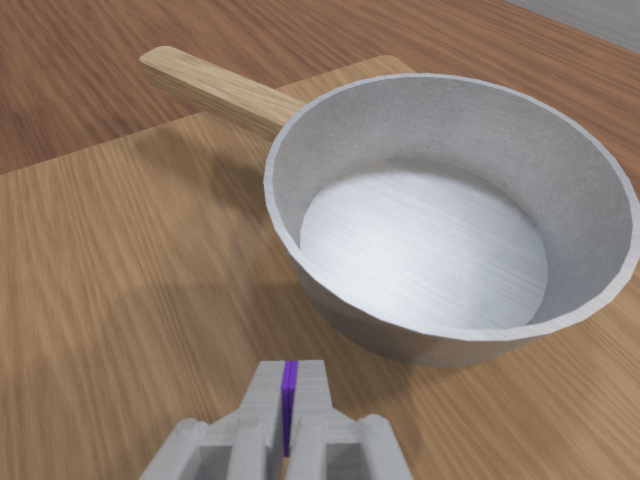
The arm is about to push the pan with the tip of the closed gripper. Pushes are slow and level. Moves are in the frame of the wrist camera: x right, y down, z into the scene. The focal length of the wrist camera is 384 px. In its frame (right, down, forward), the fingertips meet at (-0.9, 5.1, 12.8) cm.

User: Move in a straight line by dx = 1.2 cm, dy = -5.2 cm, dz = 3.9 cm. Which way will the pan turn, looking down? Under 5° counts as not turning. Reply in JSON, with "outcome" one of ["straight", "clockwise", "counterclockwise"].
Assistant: {"outcome": "clockwise"}

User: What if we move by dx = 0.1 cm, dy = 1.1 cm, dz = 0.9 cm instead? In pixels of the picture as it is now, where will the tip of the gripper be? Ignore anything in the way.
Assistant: (297, 414)
